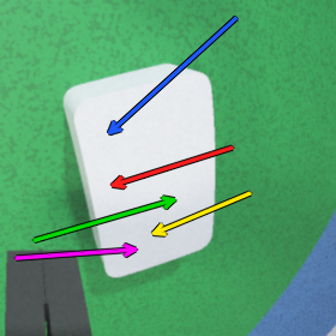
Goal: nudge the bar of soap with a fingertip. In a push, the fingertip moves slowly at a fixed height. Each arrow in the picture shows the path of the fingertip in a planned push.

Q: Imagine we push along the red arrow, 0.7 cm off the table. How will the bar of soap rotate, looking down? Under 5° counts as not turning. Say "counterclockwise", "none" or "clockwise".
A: clockwise
